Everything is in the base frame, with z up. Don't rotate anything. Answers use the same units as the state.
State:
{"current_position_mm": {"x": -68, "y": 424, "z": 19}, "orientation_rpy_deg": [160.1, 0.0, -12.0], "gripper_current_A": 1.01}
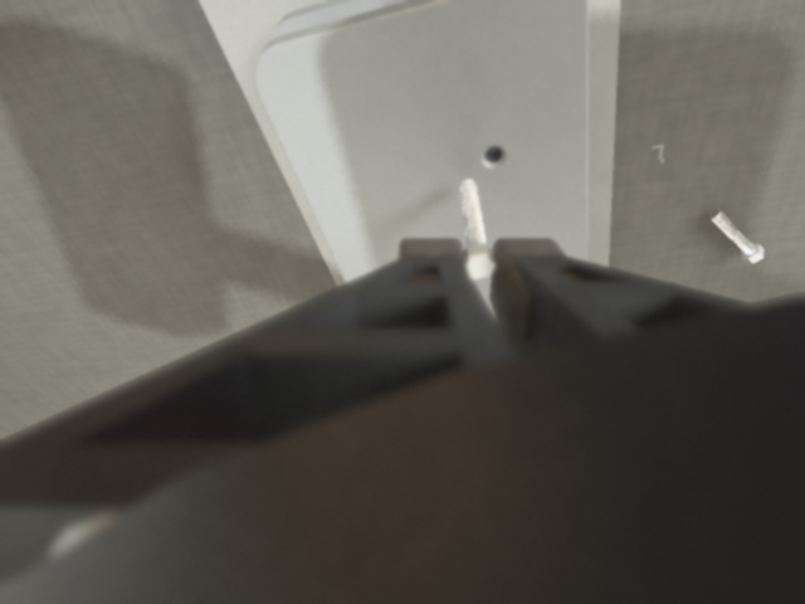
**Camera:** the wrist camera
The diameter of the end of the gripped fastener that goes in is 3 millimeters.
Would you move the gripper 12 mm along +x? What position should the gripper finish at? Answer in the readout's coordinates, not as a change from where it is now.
{"x": -56, "y": 424, "z": 19}
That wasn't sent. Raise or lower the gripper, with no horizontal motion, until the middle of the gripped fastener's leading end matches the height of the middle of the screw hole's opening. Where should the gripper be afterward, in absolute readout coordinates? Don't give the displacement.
{"x": -68, "y": 424, "z": 16}
